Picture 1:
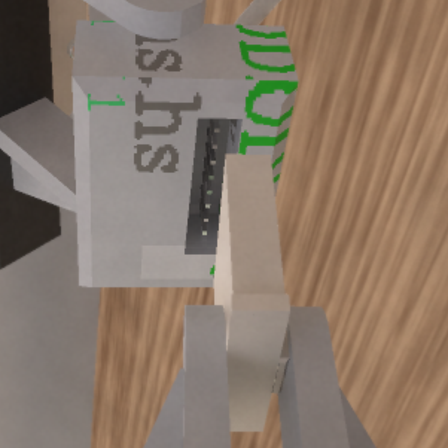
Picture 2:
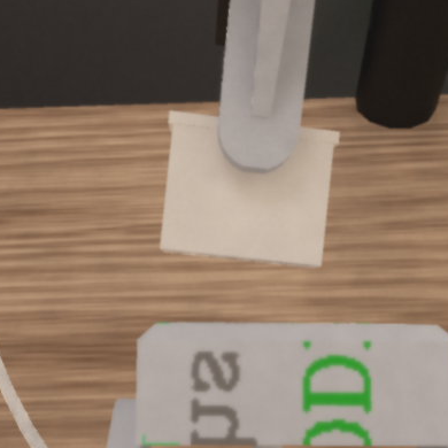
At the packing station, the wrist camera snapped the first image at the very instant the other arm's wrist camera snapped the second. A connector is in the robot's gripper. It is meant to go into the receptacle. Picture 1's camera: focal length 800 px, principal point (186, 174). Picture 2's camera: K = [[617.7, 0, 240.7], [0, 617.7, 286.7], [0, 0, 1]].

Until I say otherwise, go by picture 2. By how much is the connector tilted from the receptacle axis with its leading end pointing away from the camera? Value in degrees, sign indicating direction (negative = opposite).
+2
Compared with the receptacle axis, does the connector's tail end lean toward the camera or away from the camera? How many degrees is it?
toward, 2°
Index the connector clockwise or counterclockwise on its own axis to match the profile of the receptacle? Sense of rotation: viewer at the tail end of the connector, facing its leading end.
clockwise
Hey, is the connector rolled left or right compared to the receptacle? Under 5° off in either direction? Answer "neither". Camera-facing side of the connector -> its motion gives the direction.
neither
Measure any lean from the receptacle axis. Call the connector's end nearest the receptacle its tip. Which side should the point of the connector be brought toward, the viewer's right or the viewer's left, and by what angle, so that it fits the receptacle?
The viewer's right, 6°
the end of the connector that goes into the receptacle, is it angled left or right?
left
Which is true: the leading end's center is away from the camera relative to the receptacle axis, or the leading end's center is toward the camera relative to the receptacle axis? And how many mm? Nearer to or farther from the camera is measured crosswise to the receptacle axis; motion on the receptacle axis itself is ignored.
away, 2.3 mm
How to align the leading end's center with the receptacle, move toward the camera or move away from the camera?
toward
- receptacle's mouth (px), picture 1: (211, 191)
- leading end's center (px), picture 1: (239, 222)
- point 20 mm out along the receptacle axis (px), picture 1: (223, 298)
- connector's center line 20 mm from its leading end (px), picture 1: (247, 355)
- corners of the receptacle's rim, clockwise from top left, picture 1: (197, 118), (242, 118), (222, 254), (184, 254)
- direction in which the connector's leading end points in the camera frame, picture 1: [0.00, -0.74, 0.67]
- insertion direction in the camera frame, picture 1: [-0.06, -0.68, 0.74]
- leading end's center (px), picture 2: (239, 259)
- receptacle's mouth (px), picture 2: (267, 323)
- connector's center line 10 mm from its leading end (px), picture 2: (246, 201)
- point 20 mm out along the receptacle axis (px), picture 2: (268, 203)
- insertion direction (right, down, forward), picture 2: [-0.01, 1.00, -0.05]
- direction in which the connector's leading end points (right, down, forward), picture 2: [-0.10, 0.99, -0.01]
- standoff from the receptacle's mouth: 10.7 mm
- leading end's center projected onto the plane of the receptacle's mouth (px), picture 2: (239, 322)
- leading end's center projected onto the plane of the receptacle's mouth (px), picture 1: (231, 168)
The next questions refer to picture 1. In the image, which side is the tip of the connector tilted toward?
Right
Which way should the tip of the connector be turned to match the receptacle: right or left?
Left
